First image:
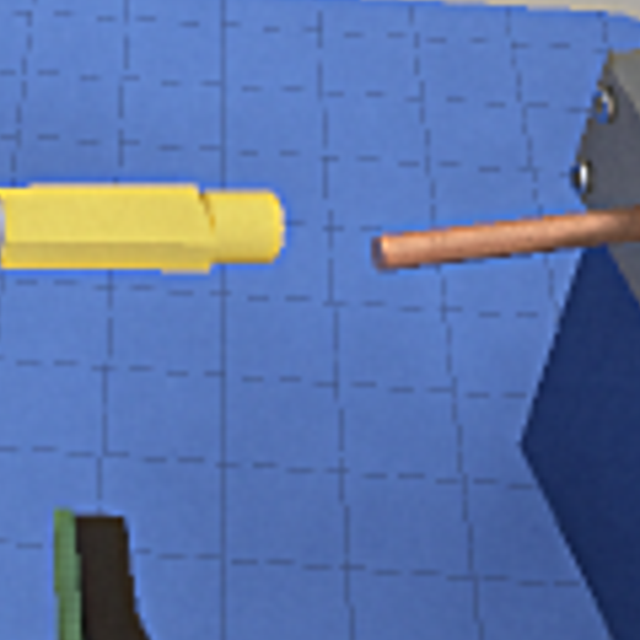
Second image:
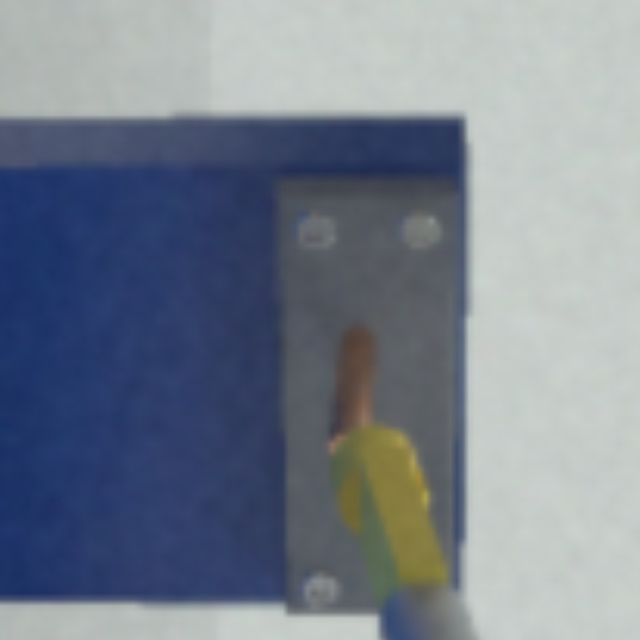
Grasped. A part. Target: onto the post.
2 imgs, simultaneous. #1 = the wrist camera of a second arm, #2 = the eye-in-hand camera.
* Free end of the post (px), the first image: (377, 254)
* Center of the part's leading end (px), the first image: (271, 227)
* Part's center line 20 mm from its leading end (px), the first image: (138, 227)
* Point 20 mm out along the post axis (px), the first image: (243, 270)
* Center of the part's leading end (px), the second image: (371, 464)
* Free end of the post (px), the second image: (349, 454)
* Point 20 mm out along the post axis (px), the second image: (344, 521)
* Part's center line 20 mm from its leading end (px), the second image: (395, 535)
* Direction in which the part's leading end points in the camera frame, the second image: [-0.17, -0.40, 0.90]
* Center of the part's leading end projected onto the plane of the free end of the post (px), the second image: (373, 417)
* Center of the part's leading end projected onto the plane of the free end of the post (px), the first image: (370, 215)
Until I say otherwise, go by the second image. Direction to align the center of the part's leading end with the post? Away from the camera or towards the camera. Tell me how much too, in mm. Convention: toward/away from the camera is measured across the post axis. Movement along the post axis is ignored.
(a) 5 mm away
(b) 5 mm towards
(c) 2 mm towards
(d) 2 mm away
a
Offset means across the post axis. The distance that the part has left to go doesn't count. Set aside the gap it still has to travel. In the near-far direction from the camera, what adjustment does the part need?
Move it farther from the camera.
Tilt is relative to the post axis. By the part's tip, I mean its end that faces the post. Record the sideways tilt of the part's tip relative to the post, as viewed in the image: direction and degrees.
Left, 8.3°
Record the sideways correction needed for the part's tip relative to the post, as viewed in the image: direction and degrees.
Right, 8.3°
